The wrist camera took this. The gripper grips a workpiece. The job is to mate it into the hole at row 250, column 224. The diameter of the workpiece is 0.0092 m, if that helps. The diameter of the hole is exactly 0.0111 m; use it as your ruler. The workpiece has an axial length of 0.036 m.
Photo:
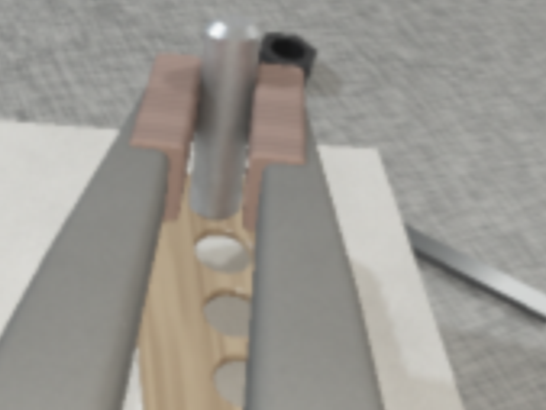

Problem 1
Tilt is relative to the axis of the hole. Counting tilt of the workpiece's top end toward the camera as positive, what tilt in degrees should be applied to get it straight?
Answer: 11°
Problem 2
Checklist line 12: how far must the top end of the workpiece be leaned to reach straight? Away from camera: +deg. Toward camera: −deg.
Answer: -11°
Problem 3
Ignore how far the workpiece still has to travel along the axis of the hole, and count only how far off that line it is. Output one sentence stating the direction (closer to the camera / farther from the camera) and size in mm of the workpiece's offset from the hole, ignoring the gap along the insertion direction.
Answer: The workpiece is 7 mm closer to the camera.
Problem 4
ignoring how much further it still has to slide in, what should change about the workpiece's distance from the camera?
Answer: make it farther
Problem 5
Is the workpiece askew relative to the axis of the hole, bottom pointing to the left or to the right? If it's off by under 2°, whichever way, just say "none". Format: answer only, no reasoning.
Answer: Right
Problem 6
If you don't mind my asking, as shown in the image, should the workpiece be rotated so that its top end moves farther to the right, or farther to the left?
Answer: Its top end should move 8° farther to the right.
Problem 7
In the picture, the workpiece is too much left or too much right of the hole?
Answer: Too much left
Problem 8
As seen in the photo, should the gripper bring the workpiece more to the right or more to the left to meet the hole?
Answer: It should bring it more to the right.
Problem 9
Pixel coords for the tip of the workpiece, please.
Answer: (213, 211)
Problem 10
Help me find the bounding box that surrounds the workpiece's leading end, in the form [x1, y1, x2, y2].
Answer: [196, 202, 231, 221]
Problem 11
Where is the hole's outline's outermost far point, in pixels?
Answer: (229, 230)
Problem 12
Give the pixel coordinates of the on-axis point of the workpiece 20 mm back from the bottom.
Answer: (224, 109)
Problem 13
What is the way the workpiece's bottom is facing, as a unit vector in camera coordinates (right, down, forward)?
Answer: [-0.09, 0.91, 0.40]
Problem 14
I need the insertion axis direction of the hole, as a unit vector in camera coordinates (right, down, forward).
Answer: [-0.19, 0.79, 0.59]
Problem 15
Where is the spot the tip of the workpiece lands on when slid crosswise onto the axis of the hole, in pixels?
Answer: (242, 191)
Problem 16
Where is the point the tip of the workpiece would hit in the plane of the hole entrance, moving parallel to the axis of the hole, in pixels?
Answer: (197, 270)
